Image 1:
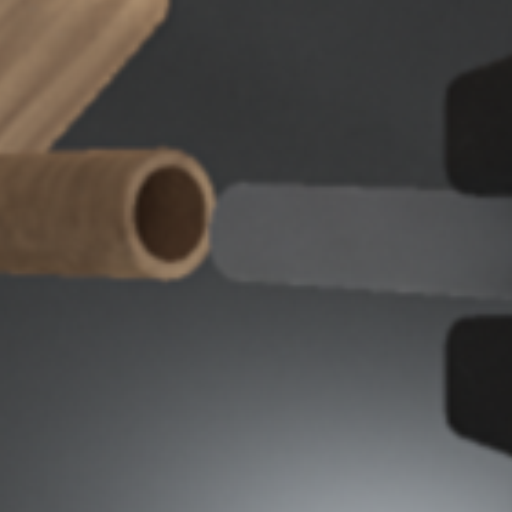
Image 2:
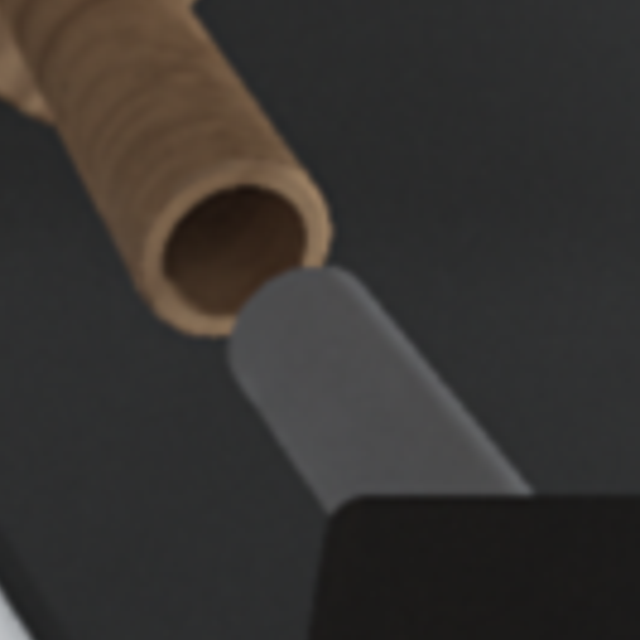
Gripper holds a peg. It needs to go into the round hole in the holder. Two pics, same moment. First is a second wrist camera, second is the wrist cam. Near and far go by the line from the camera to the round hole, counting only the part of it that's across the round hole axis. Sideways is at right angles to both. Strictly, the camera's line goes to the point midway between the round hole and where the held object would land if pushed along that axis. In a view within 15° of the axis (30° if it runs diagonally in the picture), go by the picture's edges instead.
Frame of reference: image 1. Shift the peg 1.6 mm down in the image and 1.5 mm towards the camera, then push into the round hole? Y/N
No. That move goes the wrong way. Swing the peg's back end 4.5° towards the camera, pivoting on its tip. Shift the peg 1.6 mm up in the image and 1.5 mm towards the camera. Then guide it straight in.

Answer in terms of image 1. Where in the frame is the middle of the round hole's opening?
[171, 214]

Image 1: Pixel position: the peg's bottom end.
[241, 232]

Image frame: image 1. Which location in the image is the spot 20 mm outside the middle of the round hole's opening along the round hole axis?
[333, 214]

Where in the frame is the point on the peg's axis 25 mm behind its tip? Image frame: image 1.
[471, 243]

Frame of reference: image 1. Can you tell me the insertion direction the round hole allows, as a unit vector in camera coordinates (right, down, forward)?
[-0.86, -0.02, 0.51]

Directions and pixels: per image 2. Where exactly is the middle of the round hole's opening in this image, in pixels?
[235, 252]

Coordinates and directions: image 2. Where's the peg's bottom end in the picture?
[300, 332]

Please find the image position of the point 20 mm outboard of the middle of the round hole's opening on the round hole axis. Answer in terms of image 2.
[347, 437]

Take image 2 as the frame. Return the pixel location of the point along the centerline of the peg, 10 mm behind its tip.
[372, 428]

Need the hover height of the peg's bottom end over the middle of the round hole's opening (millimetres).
7.5 mm

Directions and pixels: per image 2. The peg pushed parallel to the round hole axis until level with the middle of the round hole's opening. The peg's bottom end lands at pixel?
[261, 269]

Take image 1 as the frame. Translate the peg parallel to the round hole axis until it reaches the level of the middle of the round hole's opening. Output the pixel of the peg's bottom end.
[183, 231]

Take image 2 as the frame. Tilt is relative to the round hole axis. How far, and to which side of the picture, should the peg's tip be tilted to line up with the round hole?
3.5° to the right

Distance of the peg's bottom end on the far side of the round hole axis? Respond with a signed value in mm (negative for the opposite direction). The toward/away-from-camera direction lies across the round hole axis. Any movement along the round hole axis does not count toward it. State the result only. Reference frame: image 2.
2.1

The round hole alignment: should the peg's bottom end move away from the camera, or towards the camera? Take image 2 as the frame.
Towards
